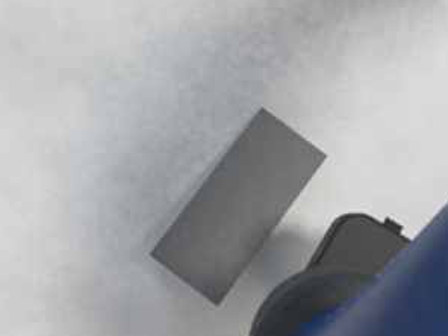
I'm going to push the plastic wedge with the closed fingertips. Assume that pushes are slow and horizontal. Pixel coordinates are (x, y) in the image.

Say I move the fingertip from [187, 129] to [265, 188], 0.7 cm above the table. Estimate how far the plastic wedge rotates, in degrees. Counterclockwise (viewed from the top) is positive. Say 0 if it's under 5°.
-35
